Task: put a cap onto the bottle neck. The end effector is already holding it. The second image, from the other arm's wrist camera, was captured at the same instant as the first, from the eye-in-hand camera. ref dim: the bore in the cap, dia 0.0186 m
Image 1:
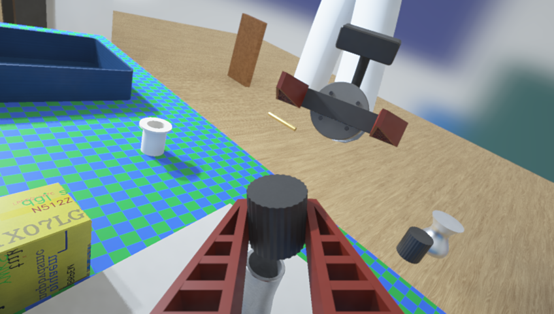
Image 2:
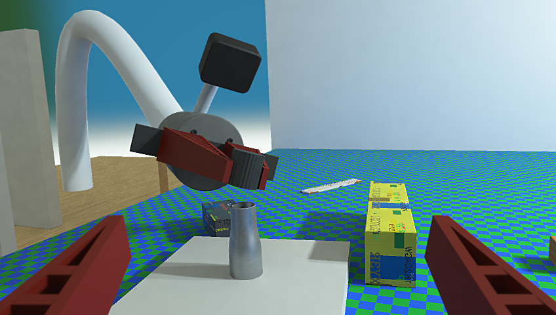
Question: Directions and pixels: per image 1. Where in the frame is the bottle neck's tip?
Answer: (265, 263)

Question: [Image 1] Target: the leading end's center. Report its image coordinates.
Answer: (277, 239)

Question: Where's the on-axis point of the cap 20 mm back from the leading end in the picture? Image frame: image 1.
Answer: (277, 197)

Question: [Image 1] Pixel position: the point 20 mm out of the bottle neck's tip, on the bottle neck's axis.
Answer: (280, 228)

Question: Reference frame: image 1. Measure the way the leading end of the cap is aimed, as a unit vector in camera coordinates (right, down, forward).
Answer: [0.00, 0.89, 0.46]

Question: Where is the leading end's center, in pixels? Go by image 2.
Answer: (240, 185)

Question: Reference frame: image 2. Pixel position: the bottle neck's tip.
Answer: (242, 205)

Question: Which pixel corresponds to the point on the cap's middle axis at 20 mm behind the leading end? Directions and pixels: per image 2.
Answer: (247, 157)

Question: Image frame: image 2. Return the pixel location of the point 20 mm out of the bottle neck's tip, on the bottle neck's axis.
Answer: (241, 176)

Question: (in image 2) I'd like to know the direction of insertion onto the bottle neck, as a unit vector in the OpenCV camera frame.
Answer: [0.04, 0.99, 0.16]

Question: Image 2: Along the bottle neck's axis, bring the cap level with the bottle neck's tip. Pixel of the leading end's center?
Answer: (241, 205)

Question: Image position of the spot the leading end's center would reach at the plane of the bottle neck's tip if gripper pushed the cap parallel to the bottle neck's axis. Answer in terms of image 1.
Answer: (267, 262)

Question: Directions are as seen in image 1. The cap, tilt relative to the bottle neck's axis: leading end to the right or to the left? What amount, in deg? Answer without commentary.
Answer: Right, 17.3°

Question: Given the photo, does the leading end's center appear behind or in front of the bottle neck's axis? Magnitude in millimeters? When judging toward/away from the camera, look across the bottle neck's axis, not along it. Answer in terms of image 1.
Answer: Behind, 1 mm

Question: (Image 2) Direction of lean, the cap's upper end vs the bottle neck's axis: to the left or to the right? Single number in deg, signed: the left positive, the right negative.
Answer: -17.2

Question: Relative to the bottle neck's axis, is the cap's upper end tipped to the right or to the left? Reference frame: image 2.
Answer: Right

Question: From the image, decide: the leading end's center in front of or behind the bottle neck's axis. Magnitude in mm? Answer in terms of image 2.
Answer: In front, 1 mm
